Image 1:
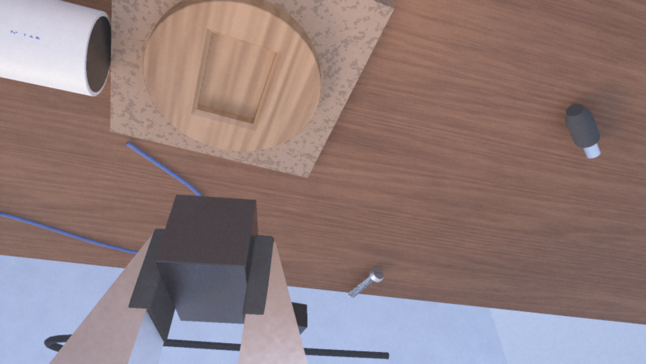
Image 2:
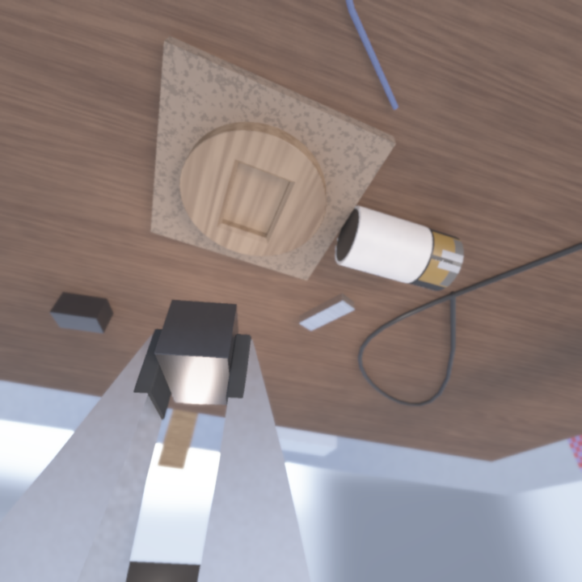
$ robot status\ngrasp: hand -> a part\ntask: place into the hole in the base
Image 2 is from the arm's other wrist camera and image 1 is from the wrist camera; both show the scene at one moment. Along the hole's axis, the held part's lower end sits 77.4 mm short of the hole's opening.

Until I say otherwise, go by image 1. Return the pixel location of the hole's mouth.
(234,85)

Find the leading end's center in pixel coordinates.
(222,232)

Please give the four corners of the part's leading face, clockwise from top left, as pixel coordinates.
(176,193), (256,199), (260,264), (195,260)

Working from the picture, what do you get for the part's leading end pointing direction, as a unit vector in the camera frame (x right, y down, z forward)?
[0.02, -0.75, 0.66]

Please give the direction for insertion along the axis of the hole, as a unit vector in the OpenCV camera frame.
[-0.03, -0.73, 0.68]

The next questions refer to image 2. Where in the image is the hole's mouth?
(253,206)

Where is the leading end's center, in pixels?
(209,330)

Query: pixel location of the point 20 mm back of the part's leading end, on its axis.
(199,380)

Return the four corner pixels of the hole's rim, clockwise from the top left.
(238,164), (290,184), (265,240), (220,225)

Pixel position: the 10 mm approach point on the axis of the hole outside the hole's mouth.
(250,218)

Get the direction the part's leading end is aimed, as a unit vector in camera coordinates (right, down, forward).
[0.02, -0.75, 0.66]

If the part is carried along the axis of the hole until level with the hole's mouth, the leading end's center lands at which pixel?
(243,205)

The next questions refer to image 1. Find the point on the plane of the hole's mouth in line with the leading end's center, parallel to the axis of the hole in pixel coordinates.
(246,85)

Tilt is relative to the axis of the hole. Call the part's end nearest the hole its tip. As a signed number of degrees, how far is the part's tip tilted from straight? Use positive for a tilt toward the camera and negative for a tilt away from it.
+2°

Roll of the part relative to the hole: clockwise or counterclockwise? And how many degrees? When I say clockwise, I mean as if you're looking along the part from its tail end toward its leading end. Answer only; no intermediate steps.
Counterclockwise, 16 deg

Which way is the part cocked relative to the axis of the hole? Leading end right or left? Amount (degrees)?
Right, 2 deg

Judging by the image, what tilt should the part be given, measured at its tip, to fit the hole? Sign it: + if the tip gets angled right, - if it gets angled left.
-2°

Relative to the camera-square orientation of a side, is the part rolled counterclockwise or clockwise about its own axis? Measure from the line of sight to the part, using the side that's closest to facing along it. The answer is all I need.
Counterclockwise
